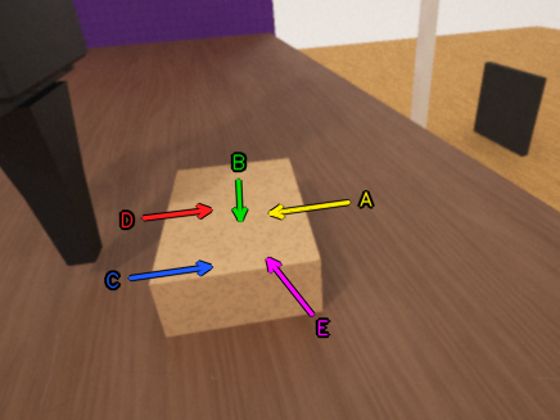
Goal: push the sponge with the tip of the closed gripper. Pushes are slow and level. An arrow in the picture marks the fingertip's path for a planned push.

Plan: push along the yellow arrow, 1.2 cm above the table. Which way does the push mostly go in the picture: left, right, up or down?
left

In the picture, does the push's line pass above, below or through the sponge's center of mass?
Above it

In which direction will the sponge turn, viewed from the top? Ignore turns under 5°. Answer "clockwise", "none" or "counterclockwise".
counterclockwise
